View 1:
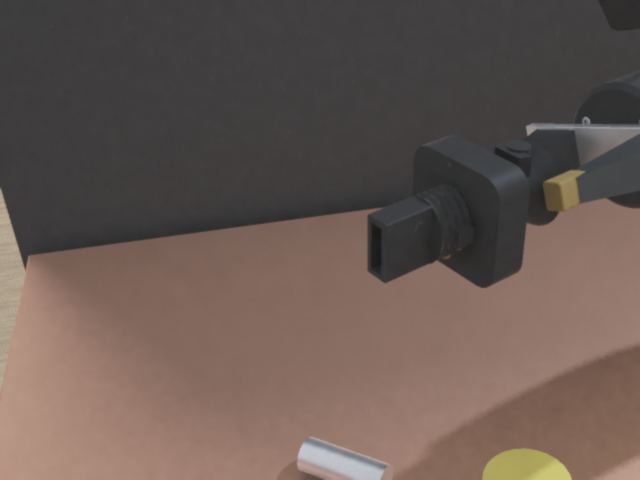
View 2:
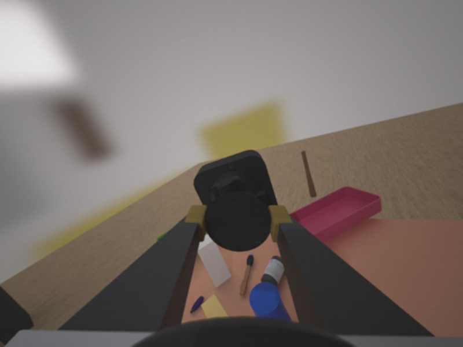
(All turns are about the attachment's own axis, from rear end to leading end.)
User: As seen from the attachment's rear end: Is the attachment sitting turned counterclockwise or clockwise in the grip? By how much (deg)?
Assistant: 20 deg counterclockwise
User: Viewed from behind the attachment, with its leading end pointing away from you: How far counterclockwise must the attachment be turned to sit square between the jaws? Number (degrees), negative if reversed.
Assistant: -20
